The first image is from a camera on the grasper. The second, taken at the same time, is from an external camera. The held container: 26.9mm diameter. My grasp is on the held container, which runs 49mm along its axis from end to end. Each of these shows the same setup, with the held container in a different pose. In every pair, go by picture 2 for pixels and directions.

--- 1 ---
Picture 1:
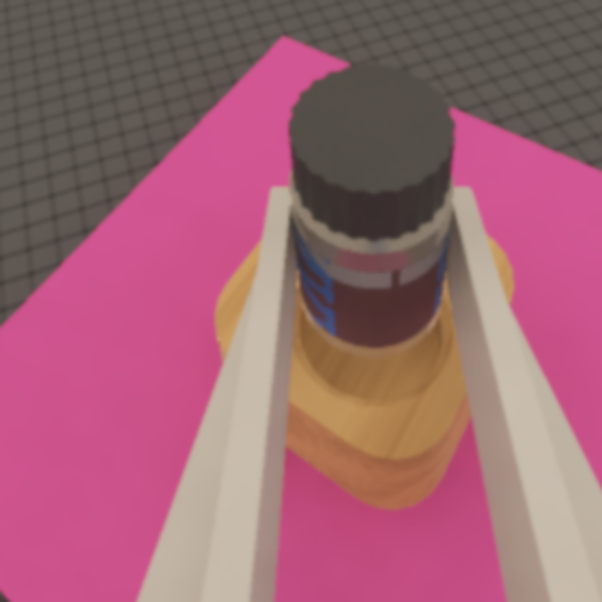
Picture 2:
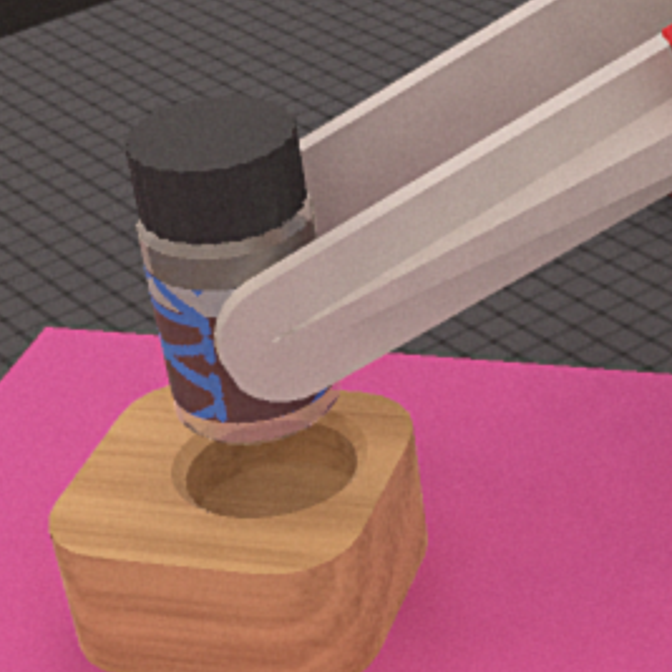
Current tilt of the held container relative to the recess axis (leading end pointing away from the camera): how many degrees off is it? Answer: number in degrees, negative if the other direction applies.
0
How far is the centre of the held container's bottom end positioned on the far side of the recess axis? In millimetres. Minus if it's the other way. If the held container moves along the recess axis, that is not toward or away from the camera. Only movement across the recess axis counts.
0.0
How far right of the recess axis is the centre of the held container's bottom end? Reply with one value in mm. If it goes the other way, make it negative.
0.0
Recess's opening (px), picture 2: (270, 459)
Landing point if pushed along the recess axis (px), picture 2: (270, 459)
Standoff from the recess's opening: 10.9 mm

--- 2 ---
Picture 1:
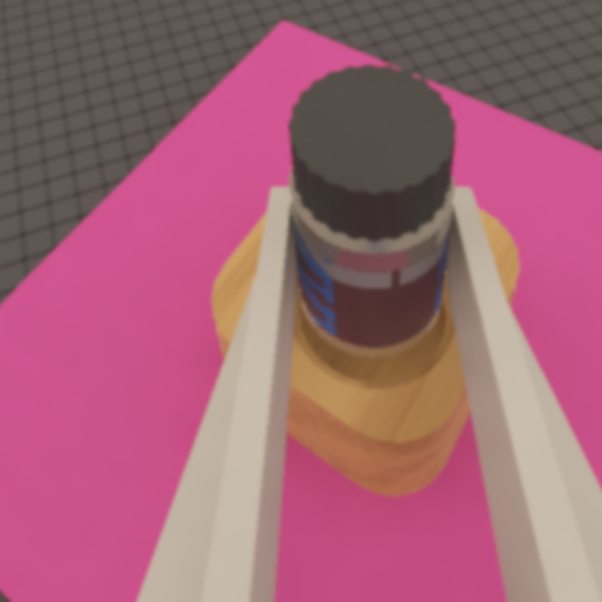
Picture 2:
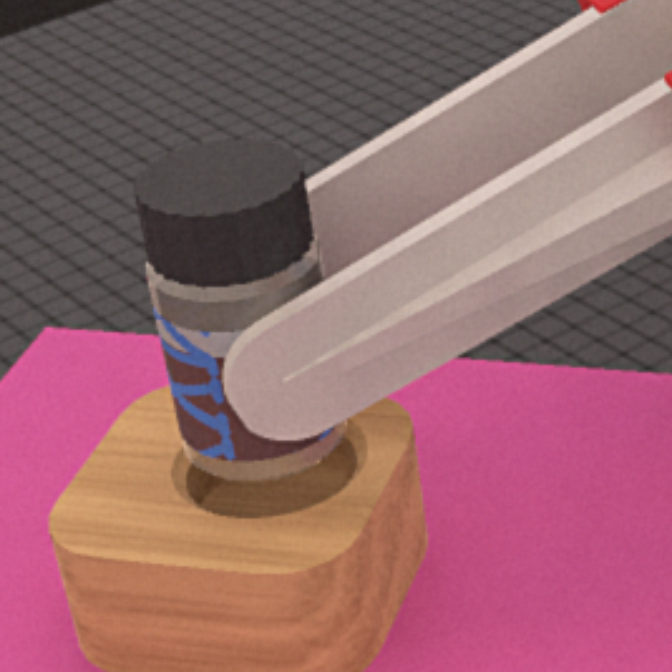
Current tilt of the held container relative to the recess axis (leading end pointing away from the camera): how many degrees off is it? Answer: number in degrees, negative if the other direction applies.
0
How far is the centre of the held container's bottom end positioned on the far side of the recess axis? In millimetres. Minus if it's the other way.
-0.3
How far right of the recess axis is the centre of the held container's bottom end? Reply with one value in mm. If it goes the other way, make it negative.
0.0
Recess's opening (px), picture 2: (270, 459)
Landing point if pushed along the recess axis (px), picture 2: (270, 460)
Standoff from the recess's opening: 3.7 mm

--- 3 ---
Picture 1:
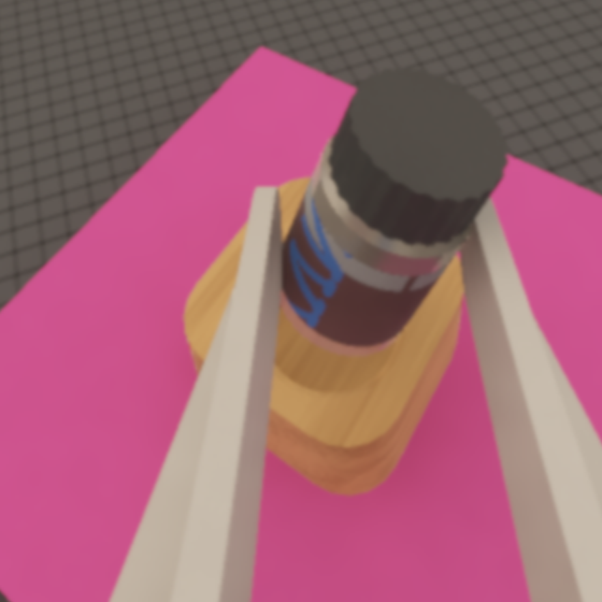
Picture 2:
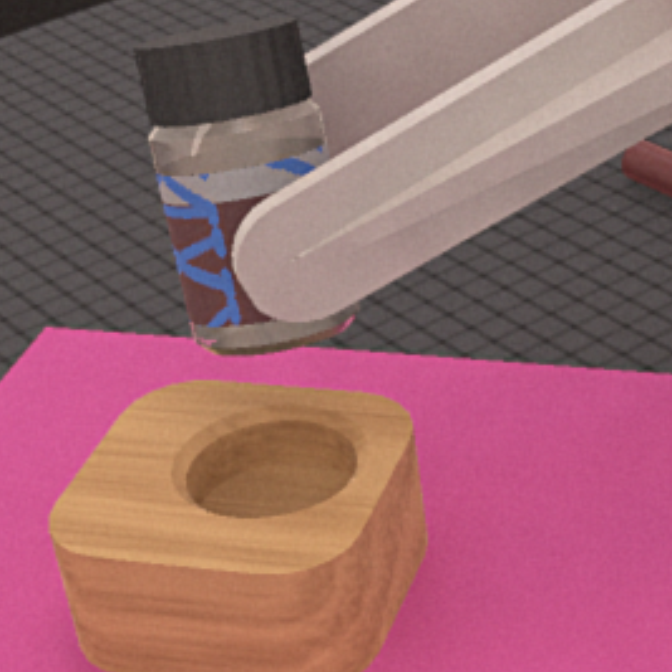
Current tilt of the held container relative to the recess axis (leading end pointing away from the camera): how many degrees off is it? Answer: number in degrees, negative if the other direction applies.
-18
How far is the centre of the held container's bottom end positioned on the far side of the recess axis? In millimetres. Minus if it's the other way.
+3.3
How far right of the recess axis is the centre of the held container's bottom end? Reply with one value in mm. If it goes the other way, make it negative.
+5.0
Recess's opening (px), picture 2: (270, 459)
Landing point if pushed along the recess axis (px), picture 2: (298, 443)
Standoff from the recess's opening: 21.3 mm

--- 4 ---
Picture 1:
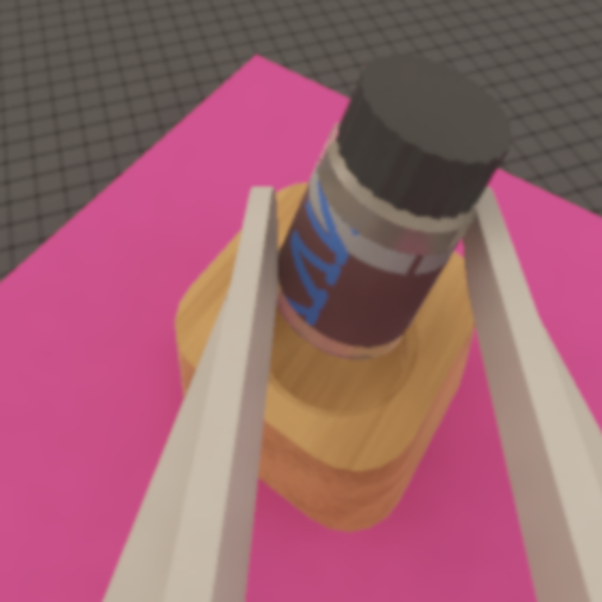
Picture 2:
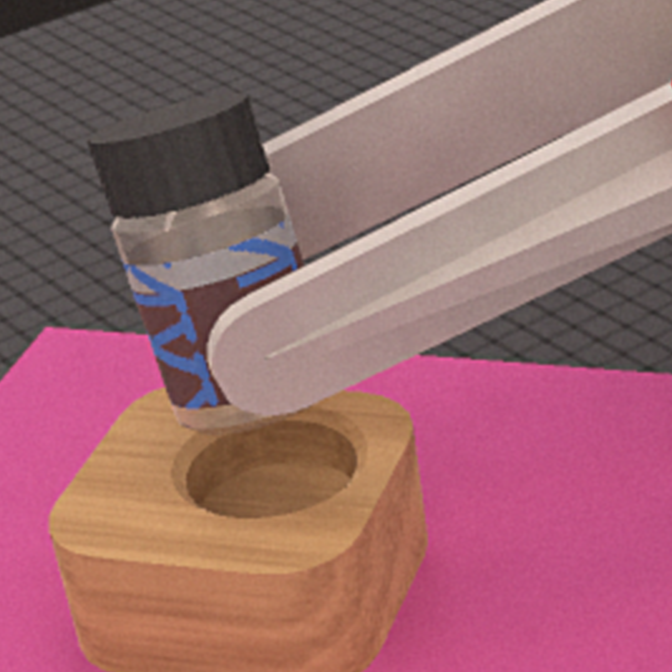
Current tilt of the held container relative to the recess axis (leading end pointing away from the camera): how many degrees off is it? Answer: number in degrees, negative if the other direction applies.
-16
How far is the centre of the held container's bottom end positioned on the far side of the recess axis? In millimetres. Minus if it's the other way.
-0.2
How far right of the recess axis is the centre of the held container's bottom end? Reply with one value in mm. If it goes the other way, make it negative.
0.0
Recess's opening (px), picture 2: (270, 459)
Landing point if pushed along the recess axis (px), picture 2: (270, 459)
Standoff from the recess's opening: 10.7 mm
